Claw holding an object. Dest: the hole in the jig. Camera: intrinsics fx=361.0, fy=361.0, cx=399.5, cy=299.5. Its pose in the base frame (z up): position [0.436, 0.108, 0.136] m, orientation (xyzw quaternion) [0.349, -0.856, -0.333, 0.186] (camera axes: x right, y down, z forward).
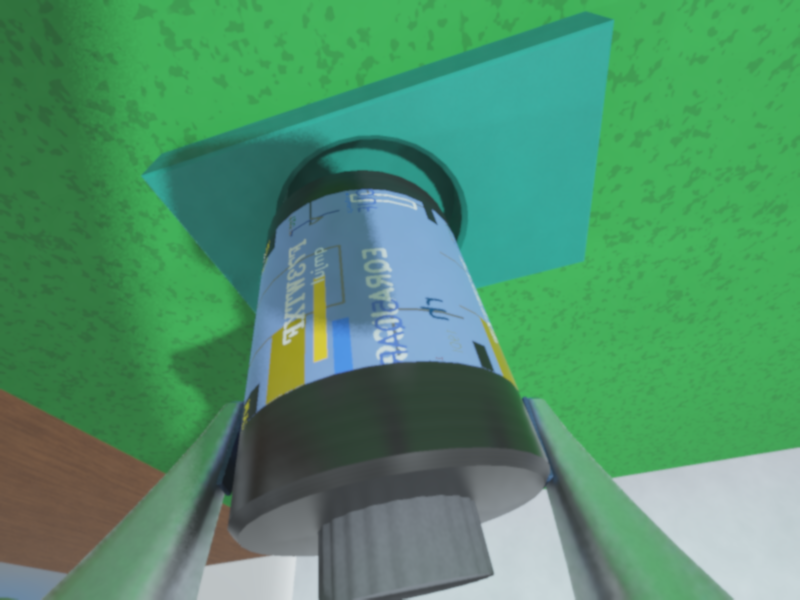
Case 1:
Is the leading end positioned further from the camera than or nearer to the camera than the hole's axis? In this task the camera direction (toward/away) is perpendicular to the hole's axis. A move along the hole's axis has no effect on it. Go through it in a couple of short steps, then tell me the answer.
Leading end at [361, 250], hole at [374, 232]
Gap along the axis ≈ 8.5 mm
Pushed straight in, it lands at [360, 237]
Its miss has a component of 4.7 px further from the camera
Scale that way ≈ 2.17 px/mm
Offset = 4.7 / 2.17 = 2.2 mm
=> further
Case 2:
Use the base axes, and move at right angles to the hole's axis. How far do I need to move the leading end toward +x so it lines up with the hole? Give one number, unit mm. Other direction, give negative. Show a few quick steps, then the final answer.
Move to the right ≈ 5.2 mm, along [-0.71, -0.70, 0.00]
Move further from the camera ≈ -2.2 mm, along [-0.70, 0.71, 0.00]
x: 5.2 × -0.71 + -2.2 × -0.7 = -2.2 mm
=> -2.2
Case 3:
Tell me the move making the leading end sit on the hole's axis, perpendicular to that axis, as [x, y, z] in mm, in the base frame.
[-2.2, -5.2, 0.0]
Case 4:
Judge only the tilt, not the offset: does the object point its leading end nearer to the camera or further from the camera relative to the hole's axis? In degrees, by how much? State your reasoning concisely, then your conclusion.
If it were straight, the object would be seen about 37° from end-on
It's seen about 40° from end-on
Its rear end leans 40 - 37 = 3° further from the camera, so its leading end points nearer to the camera
=> 3 degrees nearer
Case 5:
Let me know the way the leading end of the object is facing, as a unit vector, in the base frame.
[0.09, 0.02, -1.00]
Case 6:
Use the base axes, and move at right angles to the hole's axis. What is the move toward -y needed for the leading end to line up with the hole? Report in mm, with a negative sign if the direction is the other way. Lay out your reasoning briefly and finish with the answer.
Move to the right ≈ 5.2 mm, along [-0.71, -0.70, 0.00]
Move further from the camera ≈ -2.2 mm, along [-0.70, 0.71, 0.00]
y: 5.2 × -0.7 + -2.2 × 0.71 = -5.2 mm
=> 5.2
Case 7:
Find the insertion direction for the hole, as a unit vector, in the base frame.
[0.00, 0.00, -1.00]
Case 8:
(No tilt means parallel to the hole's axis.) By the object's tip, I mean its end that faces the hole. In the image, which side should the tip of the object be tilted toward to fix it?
Right
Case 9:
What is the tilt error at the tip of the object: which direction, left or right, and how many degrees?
Left, 4°
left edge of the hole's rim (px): [282, 234]
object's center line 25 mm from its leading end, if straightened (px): [361, 297]
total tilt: 5 degrees
